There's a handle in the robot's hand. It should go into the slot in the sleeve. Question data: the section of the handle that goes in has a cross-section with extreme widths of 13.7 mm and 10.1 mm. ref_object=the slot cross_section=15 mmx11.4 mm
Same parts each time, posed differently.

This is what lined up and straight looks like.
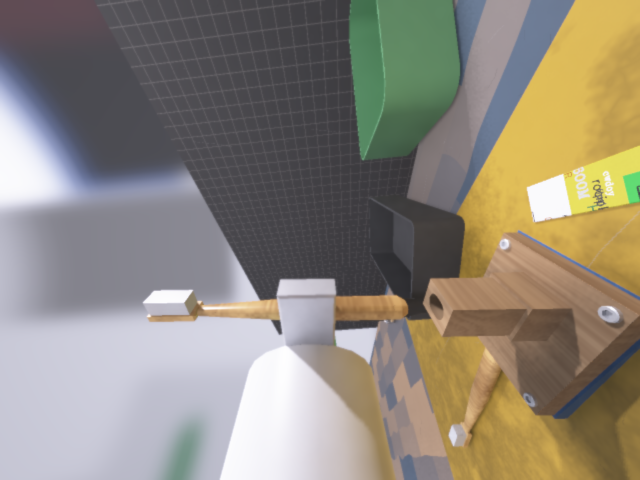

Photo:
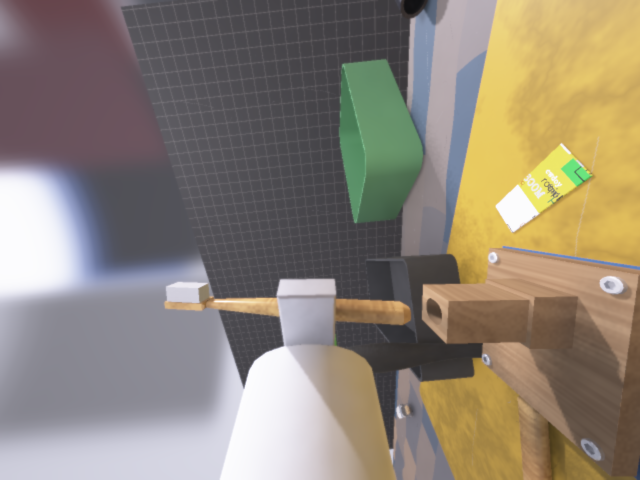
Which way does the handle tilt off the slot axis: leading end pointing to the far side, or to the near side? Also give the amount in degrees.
Near side, 7 deg

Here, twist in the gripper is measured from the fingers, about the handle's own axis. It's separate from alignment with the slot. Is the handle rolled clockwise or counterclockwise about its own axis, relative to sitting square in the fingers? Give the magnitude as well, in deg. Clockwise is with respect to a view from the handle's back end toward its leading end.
Counterclockwise, 22 deg

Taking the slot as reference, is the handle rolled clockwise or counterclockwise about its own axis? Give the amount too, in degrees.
Clockwise, 1 deg

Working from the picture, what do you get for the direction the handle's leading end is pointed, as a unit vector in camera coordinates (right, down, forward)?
[0.99, 0.00, -0.15]

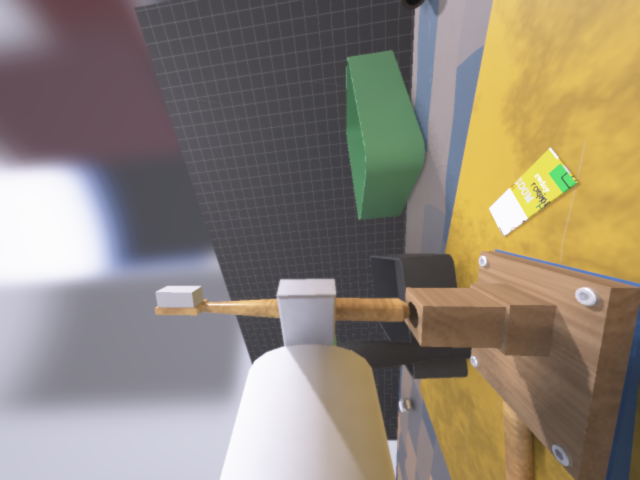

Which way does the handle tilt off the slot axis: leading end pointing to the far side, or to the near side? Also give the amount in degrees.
0 deg

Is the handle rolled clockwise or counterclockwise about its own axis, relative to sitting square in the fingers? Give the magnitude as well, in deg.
Counterclockwise, 19 deg

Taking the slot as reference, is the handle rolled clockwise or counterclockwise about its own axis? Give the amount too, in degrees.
Clockwise, 3 deg

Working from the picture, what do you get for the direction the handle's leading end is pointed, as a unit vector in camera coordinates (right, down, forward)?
[1.00, -0.01, -0.07]

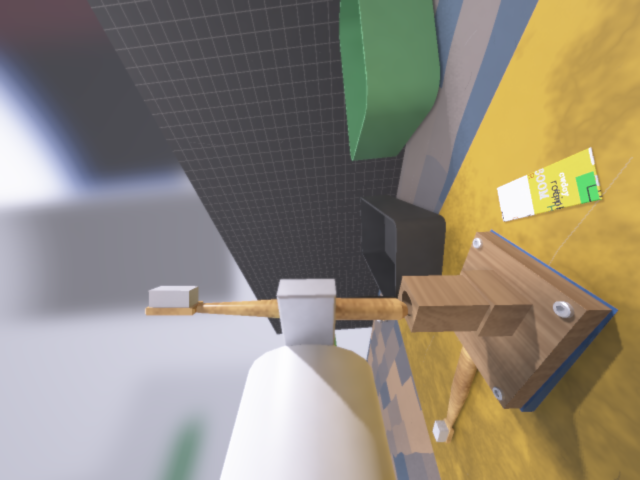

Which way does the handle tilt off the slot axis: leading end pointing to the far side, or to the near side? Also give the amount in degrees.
Far side, 1 deg

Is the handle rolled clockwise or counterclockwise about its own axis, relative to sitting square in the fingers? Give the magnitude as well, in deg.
Counterclockwise, 27 deg

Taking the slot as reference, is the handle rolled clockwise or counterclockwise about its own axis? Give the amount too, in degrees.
Counterclockwise, 27 deg

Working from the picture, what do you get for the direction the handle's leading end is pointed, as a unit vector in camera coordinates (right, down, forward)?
[1.00, 0.01, 0.01]

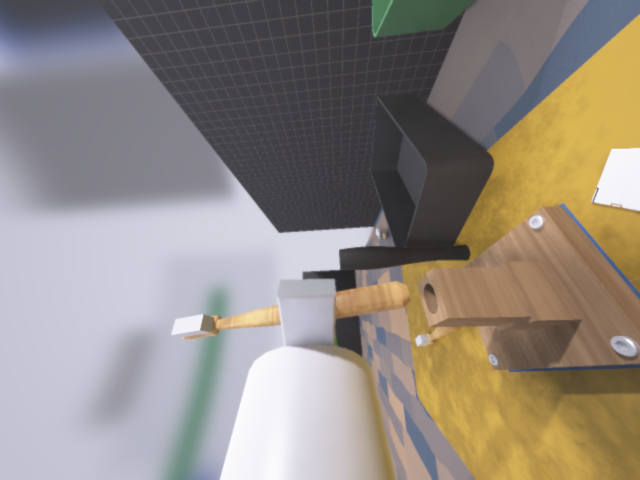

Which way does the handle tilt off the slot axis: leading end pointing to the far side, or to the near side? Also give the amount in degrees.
Near side, 17 deg

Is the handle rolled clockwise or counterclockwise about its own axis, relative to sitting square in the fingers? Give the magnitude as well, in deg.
Clockwise, 28 deg

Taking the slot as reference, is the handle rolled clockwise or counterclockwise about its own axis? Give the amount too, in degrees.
0 deg

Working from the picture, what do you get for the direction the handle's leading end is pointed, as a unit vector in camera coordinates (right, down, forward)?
[0.94, -0.23, -0.23]

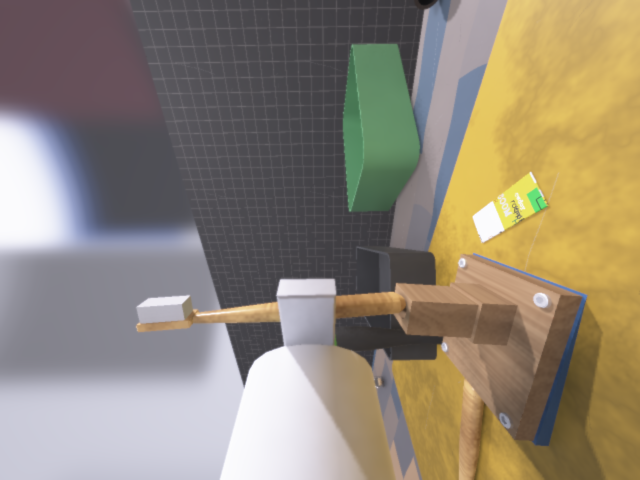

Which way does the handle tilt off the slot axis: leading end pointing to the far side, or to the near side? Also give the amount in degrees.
Far side, 2 deg

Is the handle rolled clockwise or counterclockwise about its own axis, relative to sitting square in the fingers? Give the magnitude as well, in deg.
Counterclockwise, 17 deg

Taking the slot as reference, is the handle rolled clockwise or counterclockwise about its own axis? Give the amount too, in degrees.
Clockwise, 1 deg

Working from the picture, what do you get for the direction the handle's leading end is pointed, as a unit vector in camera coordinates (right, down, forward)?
[0.99, -0.05, 0.09]

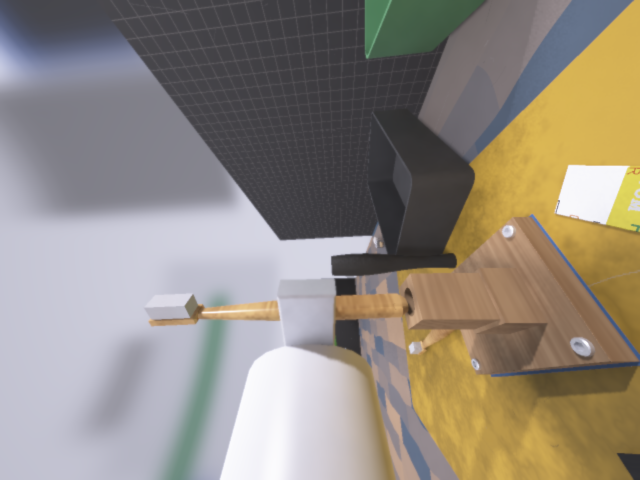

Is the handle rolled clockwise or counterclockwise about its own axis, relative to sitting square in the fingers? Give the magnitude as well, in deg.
0 deg

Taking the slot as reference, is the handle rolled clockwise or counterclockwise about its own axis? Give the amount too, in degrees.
Counterclockwise, 26 deg

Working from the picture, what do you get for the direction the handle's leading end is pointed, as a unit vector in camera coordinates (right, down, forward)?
[1.00, -0.05, -0.01]

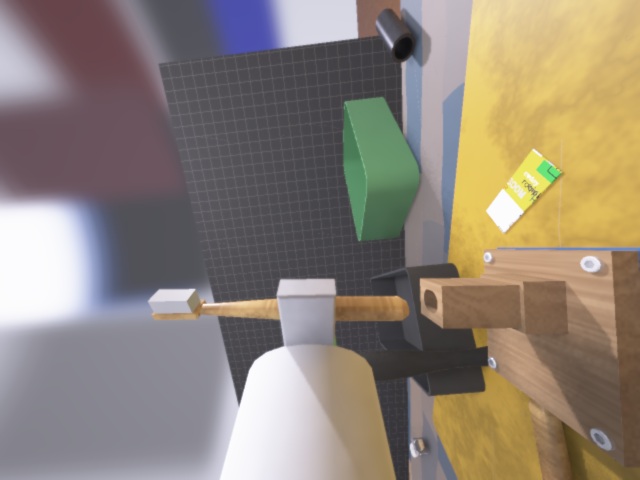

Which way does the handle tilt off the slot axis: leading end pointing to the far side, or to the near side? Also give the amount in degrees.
0 deg

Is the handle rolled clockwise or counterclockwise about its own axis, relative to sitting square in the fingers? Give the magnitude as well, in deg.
0 deg

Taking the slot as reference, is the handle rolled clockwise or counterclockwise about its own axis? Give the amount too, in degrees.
Clockwise, 31 deg

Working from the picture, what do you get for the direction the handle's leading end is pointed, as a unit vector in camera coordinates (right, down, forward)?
[1.00, -0.02, -0.04]
